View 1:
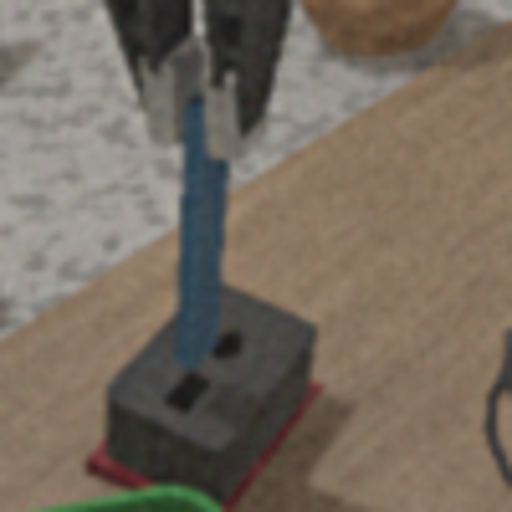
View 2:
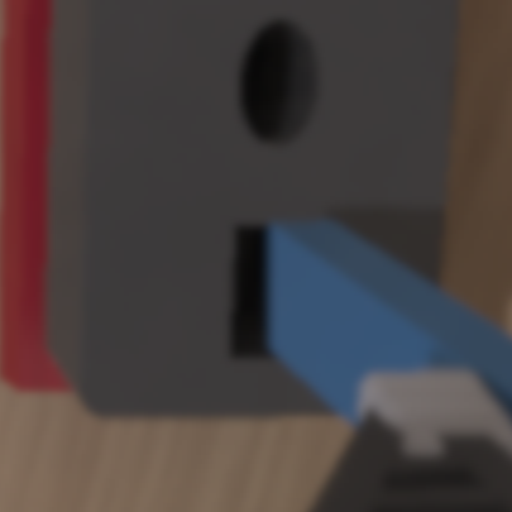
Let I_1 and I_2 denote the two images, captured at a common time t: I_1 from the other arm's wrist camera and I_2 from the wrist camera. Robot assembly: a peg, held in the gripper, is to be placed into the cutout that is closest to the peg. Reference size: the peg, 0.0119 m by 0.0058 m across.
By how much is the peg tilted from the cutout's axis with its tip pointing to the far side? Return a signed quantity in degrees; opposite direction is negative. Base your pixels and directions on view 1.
-1
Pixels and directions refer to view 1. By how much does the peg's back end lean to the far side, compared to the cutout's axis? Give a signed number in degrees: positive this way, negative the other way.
1
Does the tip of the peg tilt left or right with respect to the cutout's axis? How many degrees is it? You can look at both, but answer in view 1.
0°
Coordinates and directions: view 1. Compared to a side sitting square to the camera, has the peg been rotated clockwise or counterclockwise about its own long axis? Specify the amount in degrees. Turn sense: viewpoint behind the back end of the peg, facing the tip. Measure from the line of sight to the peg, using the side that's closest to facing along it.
Hard to tell from this view: somewhere between 37° clockwise and 2° clockwise. I'd look again from closer, or from another side.
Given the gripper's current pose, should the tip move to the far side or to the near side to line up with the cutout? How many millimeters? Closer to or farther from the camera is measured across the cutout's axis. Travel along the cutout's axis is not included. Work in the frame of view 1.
2 mm to the near side
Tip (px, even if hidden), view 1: (196, 354)
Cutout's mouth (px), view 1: (187, 392)
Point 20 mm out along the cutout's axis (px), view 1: (190, 337)
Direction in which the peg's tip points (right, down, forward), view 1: [-0.09, 0.75, 0.65]
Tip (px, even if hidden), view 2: (299, 283)
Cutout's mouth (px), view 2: (268, 292)
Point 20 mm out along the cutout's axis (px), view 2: (316, 332)
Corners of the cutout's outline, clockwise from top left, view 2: (234, 224), (309, 224), (301, 358), (228, 359)
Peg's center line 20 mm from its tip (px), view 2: (350, 323)
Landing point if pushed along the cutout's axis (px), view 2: (272, 262)
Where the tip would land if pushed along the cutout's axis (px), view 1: (194, 385)
